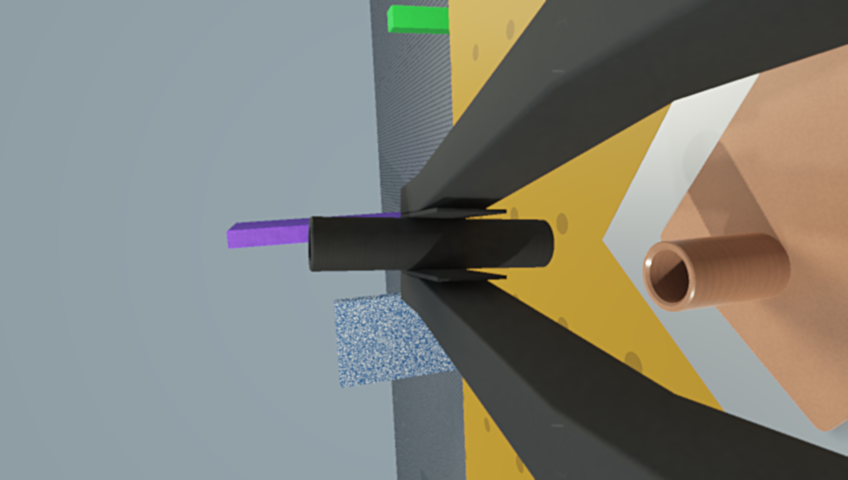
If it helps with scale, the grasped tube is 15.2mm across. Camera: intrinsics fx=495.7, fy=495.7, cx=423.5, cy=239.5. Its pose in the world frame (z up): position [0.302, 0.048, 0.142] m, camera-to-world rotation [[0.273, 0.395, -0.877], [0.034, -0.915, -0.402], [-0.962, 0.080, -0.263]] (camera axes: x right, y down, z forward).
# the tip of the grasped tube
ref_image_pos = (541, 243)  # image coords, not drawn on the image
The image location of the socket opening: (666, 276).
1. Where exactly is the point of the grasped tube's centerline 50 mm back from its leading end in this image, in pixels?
(385, 243)
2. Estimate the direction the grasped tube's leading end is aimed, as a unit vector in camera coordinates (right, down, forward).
[0.96, 0.00, 0.30]
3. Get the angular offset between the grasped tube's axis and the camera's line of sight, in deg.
59 degrees
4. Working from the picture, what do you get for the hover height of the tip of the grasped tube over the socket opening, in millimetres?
26 mm
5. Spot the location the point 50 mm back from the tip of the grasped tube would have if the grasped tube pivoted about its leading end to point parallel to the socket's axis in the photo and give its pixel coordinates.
(385, 257)
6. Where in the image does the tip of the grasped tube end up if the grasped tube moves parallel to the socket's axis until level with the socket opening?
(613, 236)
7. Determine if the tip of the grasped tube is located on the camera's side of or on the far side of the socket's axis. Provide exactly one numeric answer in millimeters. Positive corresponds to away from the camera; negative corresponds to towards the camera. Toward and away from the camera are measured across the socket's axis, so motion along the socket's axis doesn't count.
21
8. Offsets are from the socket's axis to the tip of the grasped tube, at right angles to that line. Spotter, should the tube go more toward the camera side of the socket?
Yes
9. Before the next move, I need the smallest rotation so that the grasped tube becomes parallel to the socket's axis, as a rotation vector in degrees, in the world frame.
[5, 0, 0]
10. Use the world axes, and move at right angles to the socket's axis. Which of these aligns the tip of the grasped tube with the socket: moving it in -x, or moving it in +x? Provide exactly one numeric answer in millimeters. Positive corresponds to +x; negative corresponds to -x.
25
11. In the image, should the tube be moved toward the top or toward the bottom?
Bottom
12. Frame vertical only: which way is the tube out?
Toward the top
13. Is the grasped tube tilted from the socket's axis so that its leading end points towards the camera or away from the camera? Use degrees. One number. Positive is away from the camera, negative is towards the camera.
2
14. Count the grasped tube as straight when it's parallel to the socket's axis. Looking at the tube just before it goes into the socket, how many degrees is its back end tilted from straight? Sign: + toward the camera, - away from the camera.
+2°
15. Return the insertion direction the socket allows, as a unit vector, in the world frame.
[0.00, 0.00, -1.00]
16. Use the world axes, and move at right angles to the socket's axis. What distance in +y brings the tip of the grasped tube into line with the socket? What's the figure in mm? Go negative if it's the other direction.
-2
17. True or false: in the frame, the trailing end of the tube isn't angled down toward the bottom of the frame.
True
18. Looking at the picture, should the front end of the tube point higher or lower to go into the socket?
higher
